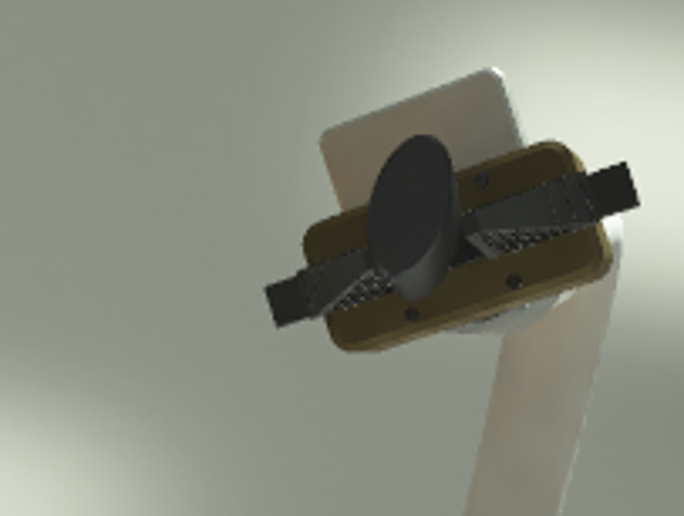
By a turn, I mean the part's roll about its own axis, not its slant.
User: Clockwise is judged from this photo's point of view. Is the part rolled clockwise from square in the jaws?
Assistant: yes
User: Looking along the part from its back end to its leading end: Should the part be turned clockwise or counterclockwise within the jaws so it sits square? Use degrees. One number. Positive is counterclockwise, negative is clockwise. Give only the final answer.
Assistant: -30
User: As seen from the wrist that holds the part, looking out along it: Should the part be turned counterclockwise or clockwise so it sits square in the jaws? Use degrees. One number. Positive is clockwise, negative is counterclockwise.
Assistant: 30
